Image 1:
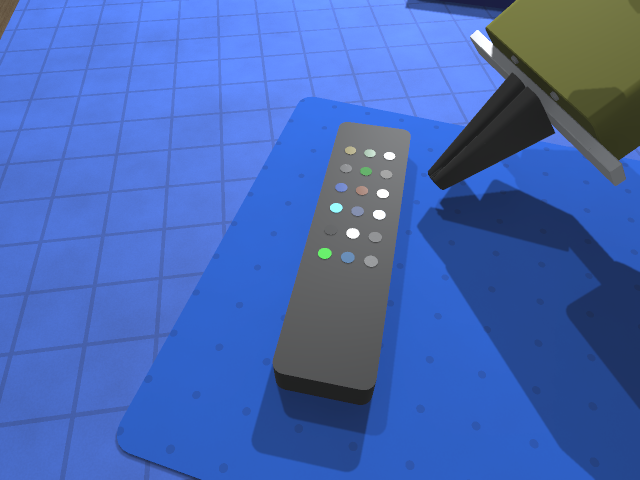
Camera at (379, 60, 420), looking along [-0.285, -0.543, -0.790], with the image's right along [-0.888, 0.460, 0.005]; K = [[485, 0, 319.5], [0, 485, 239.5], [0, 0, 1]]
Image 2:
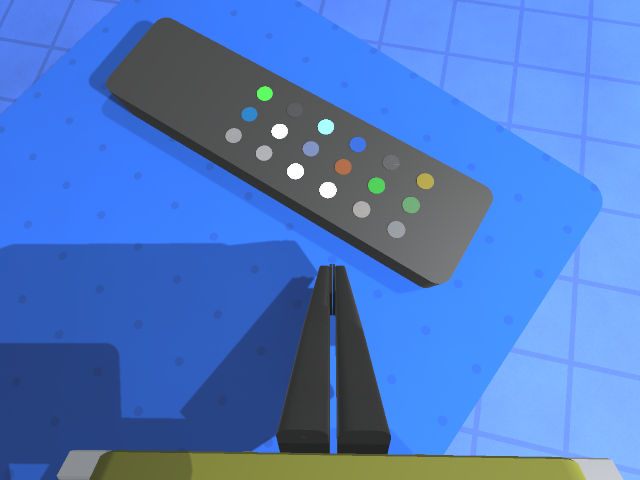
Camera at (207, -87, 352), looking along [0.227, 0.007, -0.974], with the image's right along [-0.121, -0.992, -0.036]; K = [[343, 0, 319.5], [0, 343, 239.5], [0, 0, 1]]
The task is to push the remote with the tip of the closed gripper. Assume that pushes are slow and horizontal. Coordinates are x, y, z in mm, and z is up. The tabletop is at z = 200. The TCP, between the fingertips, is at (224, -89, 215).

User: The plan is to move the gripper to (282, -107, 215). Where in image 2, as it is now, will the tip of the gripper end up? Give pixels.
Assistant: (355, 138)

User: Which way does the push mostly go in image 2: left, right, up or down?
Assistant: up

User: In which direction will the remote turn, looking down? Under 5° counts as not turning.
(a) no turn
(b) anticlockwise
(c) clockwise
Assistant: b

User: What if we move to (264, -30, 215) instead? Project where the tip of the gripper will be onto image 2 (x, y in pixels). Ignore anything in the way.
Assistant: (183, 201)

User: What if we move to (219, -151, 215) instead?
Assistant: (489, 269)
